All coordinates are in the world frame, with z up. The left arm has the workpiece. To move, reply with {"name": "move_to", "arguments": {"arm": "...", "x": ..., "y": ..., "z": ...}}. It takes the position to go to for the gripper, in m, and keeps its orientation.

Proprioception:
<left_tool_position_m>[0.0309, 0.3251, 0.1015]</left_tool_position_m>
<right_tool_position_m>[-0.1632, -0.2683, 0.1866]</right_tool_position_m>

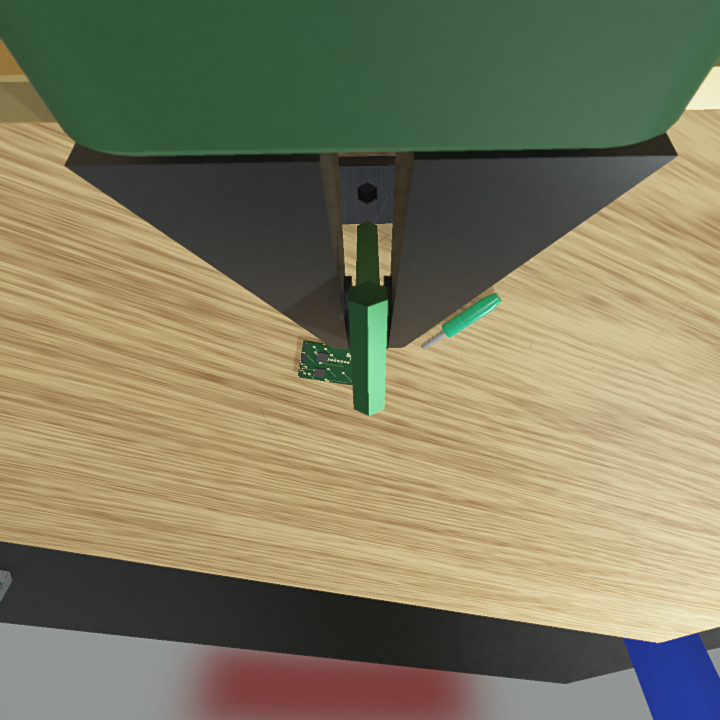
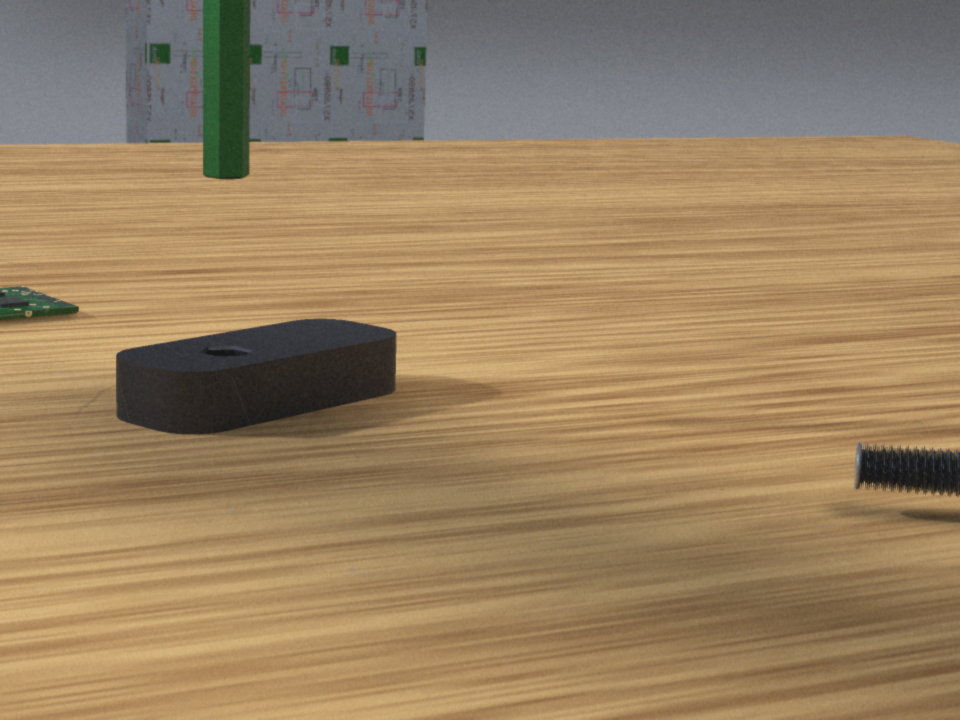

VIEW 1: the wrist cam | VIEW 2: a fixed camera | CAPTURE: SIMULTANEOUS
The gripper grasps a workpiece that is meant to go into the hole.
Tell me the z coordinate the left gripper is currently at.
0.1015 m
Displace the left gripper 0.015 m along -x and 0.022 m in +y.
{"name": "move_to", "arguments": {"arm": "left", "x": 0.0159, "y": 0.3471, "z": 0.1015}}
